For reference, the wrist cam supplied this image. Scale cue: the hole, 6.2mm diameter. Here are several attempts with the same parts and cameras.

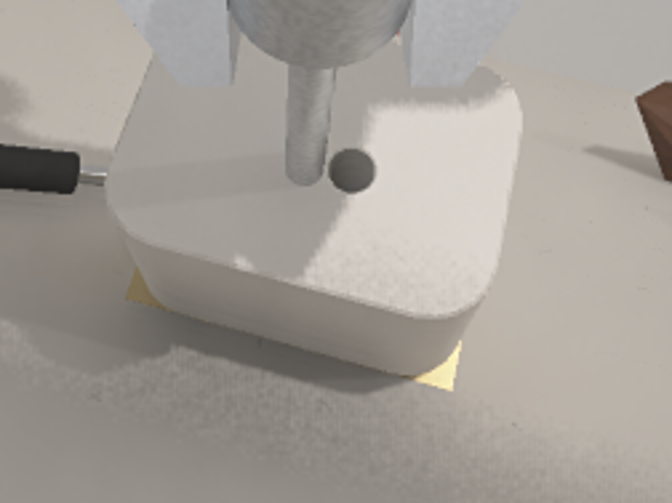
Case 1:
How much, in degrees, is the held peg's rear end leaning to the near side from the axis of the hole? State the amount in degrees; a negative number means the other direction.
+1
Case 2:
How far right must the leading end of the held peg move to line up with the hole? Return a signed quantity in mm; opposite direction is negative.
+6.3
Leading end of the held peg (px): (304, 167)
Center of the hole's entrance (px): (351, 169)

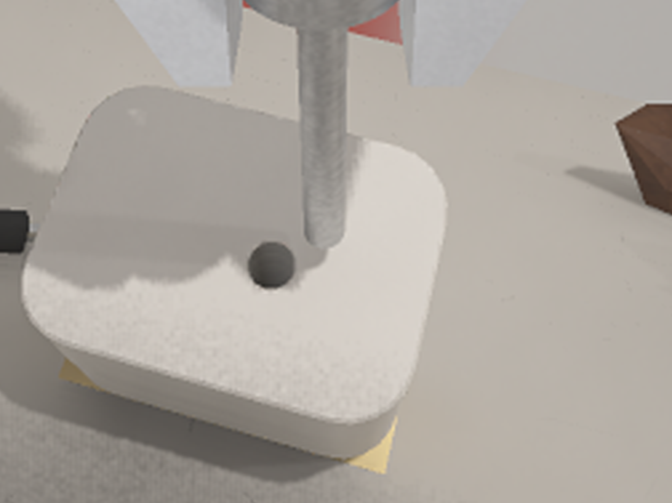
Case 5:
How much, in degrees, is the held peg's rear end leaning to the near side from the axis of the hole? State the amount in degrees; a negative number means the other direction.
-14
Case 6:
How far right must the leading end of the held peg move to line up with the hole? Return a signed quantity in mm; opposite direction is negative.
-7.1
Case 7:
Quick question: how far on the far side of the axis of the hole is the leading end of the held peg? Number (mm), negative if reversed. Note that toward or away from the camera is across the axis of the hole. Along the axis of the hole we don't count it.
+2.2
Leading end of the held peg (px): (324, 230)
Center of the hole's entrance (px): (271, 264)

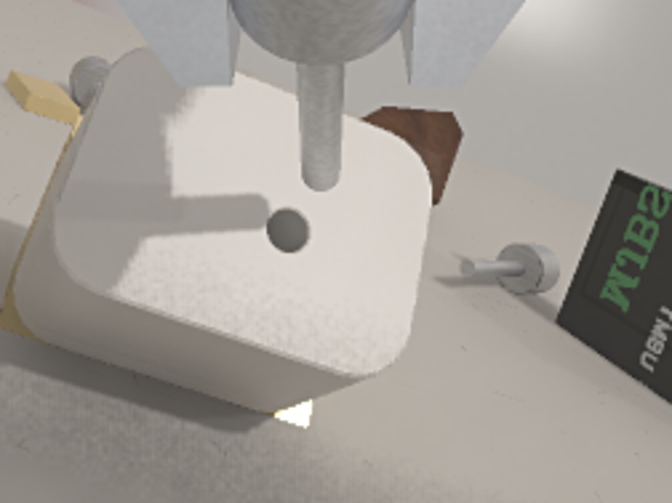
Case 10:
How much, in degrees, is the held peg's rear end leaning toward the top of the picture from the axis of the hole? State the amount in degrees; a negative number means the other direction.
+2
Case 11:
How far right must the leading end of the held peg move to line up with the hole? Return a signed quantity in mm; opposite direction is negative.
+0.2
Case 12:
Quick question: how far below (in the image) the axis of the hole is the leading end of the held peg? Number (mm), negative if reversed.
-4.1
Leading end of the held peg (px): (320, 172)
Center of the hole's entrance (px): (288, 230)

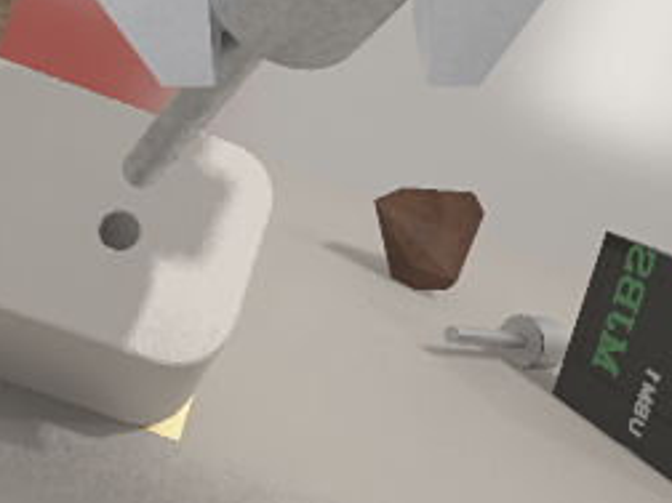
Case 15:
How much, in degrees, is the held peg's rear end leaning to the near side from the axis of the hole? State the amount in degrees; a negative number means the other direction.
+1
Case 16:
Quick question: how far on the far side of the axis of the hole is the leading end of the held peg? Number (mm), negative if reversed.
-2.7
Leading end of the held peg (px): (141, 169)
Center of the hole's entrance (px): (120, 229)

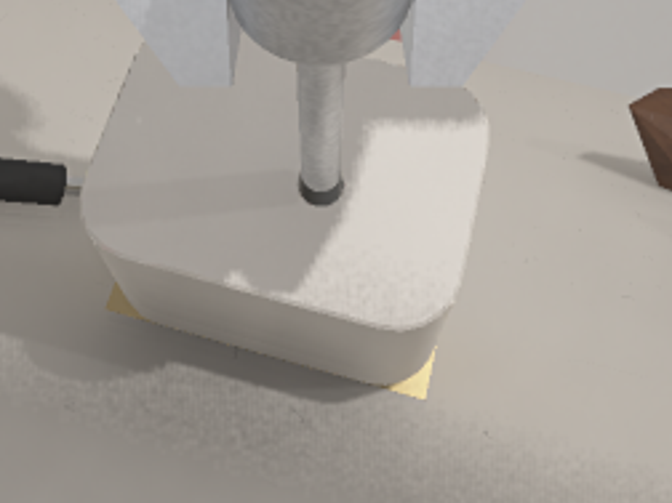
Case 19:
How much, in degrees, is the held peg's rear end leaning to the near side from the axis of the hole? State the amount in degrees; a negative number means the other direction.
0
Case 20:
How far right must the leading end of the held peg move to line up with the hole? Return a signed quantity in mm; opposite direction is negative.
0.0
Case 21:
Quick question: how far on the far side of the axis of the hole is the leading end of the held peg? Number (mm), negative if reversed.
0.0
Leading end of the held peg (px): (320, 172)
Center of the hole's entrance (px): (320, 183)

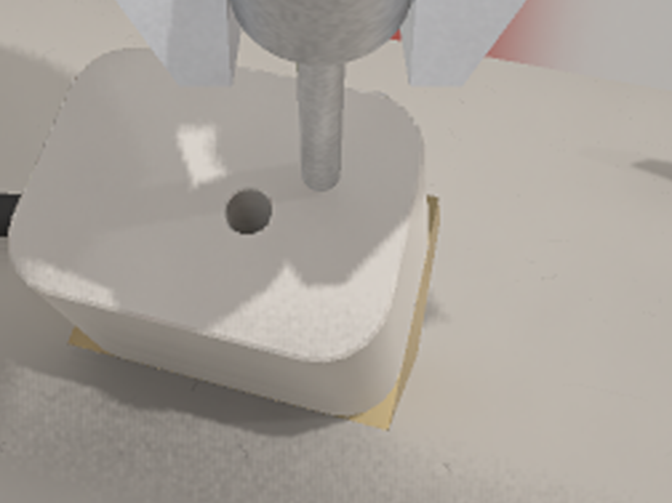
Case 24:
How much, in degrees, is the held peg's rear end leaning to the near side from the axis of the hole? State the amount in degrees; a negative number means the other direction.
+3
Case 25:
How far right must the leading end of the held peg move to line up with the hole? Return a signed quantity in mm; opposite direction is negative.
-10.7
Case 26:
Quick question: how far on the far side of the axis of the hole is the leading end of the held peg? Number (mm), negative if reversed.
+0.8
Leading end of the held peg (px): (320, 172)
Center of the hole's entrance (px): (248, 211)

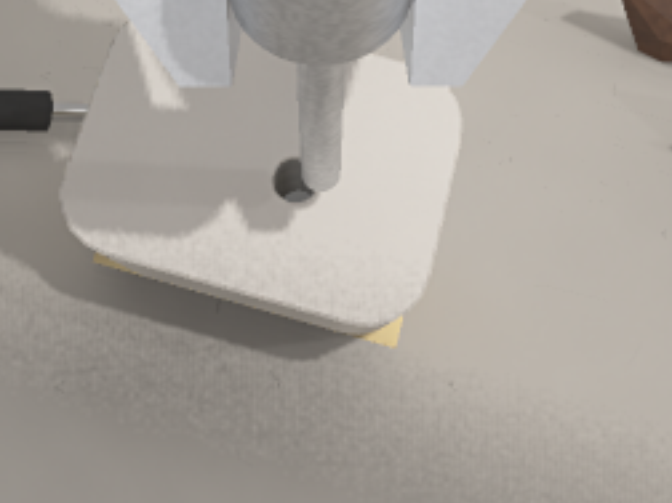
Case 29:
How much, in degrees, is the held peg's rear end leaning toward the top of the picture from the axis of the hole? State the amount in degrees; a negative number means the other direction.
+11
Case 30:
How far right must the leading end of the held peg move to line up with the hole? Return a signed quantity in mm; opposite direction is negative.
-3.4
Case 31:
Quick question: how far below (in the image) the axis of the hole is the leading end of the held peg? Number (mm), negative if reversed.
+0.3
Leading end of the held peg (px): (320, 172)
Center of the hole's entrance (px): (295, 179)

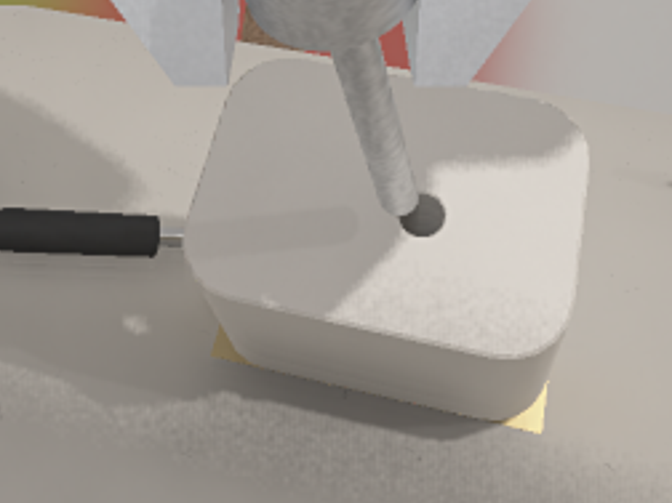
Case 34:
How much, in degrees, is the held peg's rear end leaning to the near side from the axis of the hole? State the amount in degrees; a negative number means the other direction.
-3
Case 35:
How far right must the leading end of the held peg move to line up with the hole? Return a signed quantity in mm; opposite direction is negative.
+2.9
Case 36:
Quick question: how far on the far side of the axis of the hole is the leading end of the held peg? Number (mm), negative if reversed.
-0.1
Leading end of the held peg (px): (398, 197)
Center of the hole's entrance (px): (421, 214)
